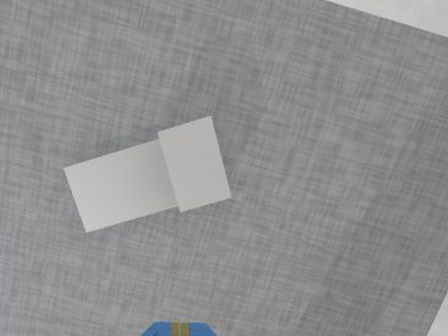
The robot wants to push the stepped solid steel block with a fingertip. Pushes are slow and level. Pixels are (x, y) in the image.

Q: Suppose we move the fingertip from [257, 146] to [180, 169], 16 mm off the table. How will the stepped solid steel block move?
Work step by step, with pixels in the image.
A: In the image, it goes mostly left.
The center of mass is at [169, 172].
The push's line passes through the center of mass.
Pushing left, through the center of mass, slides it with almost no turn.
Answer: It slides along with almost no turn.
